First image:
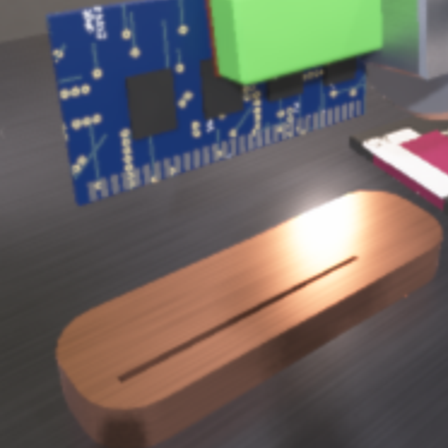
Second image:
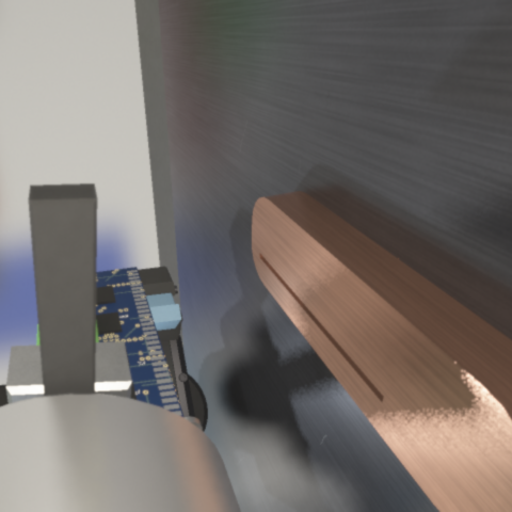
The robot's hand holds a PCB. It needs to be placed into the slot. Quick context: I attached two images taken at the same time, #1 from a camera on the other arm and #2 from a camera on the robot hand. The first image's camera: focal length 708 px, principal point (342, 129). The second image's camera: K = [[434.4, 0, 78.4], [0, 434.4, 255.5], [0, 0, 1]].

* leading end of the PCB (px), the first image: (239, 153)
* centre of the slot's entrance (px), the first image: (252, 310)
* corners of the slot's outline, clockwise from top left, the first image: (120, 375), (351, 255), (357, 259), (125, 381)
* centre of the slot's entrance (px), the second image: (307, 310)
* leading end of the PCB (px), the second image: (156, 328)
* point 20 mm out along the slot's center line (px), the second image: (236, 322)
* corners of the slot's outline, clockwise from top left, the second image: (260, 253), (381, 393), (379, 400), (260, 258)
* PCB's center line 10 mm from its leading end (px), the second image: (122, 333)
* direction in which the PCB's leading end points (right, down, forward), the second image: [0.99, -0.13, -0.01]
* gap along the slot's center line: 42.6 mm
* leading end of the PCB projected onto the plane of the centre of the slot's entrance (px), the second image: (301, 304)
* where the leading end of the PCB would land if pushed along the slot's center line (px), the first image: (241, 317)
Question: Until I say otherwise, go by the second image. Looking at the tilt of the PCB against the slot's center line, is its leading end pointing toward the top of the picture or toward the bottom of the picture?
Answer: down
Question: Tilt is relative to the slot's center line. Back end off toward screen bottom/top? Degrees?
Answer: Toward screen top, 2°
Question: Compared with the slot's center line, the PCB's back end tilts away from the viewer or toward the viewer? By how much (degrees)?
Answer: 2° toward
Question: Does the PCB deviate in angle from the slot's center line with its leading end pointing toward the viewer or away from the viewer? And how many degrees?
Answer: 2° away
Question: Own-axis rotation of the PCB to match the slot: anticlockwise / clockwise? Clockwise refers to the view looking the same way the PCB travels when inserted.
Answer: anticlockwise
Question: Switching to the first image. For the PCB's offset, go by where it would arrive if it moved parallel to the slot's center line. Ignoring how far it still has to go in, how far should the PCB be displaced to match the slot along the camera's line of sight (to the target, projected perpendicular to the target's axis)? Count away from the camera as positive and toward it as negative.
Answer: +1.9 mm
